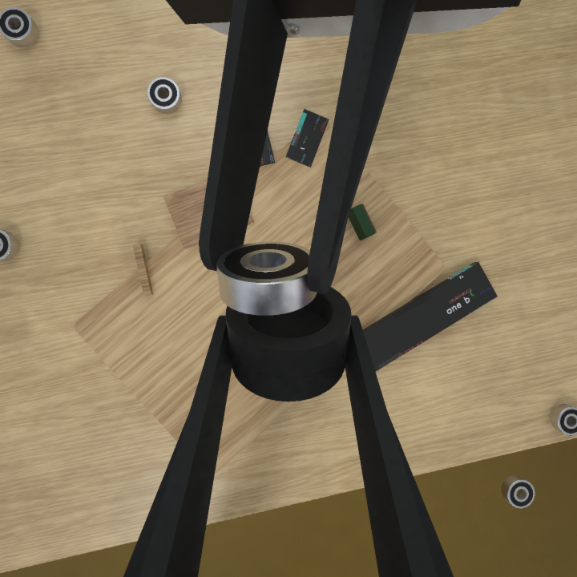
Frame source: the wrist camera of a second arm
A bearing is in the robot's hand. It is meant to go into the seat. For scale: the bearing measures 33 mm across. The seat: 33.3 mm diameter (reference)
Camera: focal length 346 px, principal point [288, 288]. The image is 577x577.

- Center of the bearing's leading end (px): [268, 288]
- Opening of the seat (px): [288, 308]
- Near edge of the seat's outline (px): [290, 336]
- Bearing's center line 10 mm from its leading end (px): [267, 262]
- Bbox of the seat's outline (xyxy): [244, 285, 332, 336]
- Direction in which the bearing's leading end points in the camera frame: [0.01, 0.87, 0.48]
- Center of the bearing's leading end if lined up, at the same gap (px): [288, 279]
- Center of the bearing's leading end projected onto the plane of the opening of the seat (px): [269, 318]
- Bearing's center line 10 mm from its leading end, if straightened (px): [267, 262]

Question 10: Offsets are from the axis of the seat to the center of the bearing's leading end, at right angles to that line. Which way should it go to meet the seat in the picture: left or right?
Right

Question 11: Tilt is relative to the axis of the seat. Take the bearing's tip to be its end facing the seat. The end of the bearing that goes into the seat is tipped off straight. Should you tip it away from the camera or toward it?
away

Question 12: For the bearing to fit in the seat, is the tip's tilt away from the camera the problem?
No

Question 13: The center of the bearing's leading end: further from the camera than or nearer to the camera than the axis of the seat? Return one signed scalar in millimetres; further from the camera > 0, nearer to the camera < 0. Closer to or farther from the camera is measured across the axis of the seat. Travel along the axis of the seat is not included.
-6.3
